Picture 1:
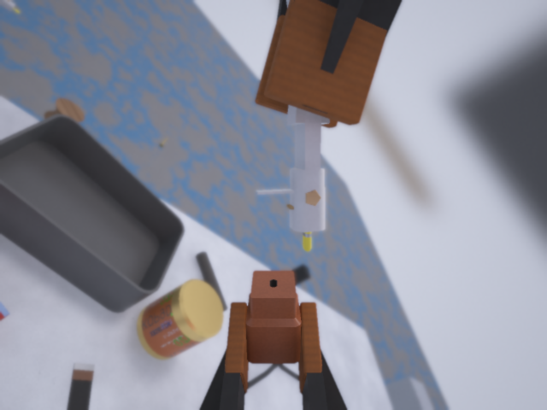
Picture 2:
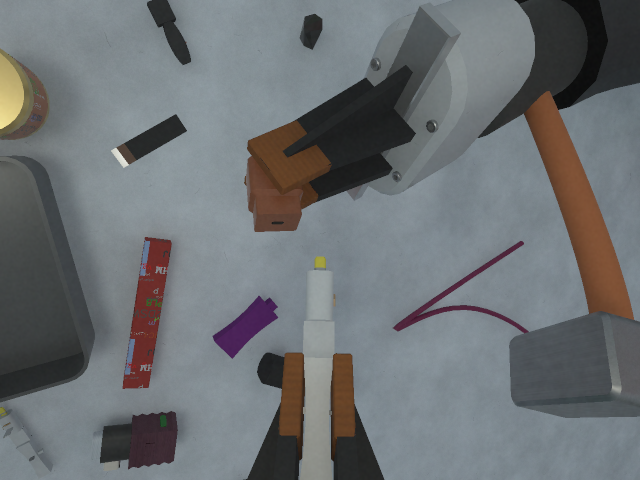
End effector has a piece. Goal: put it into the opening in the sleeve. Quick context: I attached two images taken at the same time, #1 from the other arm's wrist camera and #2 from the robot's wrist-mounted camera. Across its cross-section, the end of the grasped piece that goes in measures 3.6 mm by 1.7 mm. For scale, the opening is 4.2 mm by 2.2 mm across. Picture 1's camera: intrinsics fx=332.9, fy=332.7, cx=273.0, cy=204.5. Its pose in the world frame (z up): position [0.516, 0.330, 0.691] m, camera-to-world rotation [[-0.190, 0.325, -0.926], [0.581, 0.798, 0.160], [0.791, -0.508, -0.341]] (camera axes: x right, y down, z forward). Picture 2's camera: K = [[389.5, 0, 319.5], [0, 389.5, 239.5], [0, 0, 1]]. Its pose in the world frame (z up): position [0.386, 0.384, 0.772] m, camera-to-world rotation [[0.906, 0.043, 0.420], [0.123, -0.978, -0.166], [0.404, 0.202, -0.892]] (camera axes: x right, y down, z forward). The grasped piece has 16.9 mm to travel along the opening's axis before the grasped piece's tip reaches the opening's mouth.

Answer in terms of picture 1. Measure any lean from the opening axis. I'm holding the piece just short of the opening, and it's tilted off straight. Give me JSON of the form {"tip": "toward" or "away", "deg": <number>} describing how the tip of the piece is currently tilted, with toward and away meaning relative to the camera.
{"tip": "toward", "deg": 9}
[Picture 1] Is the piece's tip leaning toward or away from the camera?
It's leaning toward the camera.
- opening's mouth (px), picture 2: (277, 223)
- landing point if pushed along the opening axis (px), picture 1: (304, 305)
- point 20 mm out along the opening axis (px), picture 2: (283, 277)
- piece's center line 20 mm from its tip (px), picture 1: (307, 171)
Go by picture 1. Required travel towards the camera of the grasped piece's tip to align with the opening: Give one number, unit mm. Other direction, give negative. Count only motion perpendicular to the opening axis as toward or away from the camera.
-10
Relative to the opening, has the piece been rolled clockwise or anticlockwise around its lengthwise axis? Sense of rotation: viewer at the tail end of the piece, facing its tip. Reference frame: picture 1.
anticlockwise
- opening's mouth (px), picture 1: (273, 283)
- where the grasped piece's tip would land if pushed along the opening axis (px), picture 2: (313, 210)
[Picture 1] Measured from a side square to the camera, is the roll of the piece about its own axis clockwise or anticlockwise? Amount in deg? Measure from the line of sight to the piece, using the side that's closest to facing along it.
Can't tell exactly from this view: probably between 6° anticlockwise and 39° anticlockwise. I'd look again from closer, or from another side.
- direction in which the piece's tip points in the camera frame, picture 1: [0.01, 0.98, 0.18]
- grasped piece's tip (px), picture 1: (306, 249)
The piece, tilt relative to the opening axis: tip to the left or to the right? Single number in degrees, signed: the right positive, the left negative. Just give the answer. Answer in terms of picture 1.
1
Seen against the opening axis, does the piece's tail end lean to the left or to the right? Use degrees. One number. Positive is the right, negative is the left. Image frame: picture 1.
-1
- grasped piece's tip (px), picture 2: (320, 257)
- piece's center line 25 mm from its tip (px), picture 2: (318, 337)
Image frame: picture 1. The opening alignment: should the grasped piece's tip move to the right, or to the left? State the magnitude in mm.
9 mm left
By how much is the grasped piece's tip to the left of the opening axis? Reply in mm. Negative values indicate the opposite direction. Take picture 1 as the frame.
-9
